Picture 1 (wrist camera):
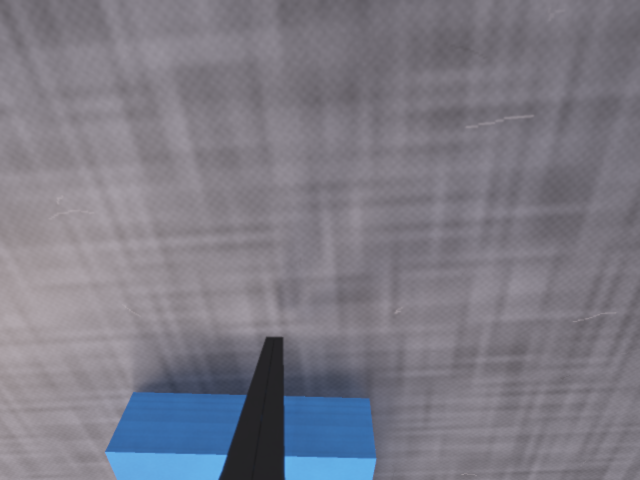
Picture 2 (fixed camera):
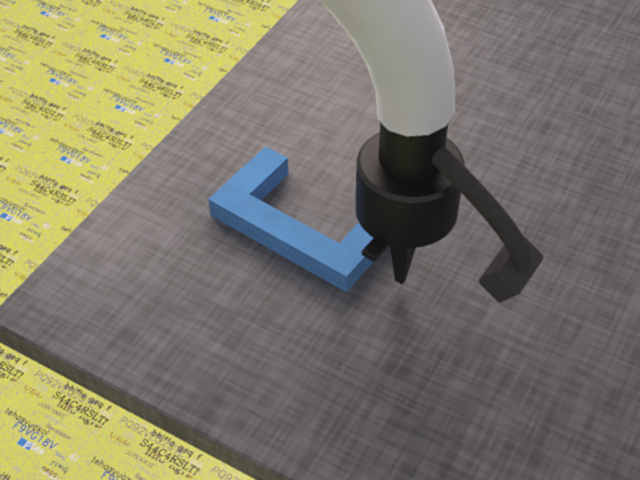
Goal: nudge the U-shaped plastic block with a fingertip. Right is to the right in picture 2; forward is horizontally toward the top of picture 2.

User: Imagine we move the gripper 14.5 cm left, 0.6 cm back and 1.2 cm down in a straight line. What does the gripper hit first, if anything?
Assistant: The U-shaped plastic block
